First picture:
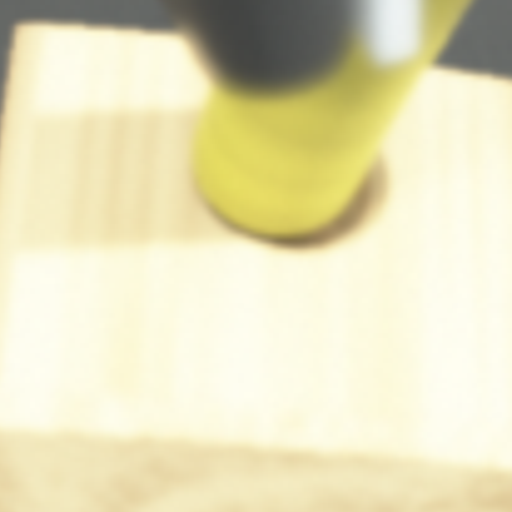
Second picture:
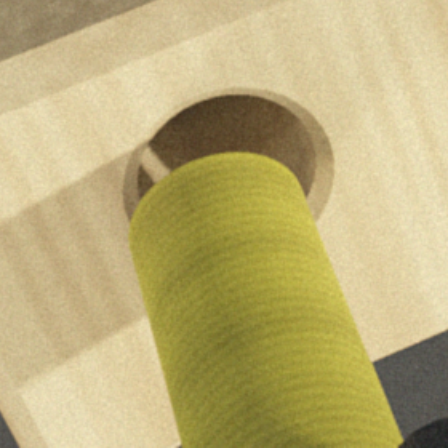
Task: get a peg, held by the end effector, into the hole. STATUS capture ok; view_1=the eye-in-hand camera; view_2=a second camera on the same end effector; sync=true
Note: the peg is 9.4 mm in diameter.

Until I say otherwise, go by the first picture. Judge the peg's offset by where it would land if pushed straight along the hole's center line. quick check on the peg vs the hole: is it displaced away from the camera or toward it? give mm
toward the camera, 0.9 mm

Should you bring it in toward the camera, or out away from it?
Out away from it

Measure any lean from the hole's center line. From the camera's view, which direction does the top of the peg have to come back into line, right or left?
Left

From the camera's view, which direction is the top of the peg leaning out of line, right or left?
Right

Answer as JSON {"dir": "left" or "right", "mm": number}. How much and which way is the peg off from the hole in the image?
{"dir": "left", "mm": 1.1}

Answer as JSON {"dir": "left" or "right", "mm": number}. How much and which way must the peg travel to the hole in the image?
{"dir": "right", "mm": 1.1}

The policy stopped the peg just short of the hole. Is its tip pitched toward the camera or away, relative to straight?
Its tip is pitched away from the camera.

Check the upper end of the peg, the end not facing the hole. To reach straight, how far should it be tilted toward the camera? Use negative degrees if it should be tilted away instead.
-11°

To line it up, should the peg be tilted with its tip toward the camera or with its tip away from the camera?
Tilt it 11° with its tip toward the camera.
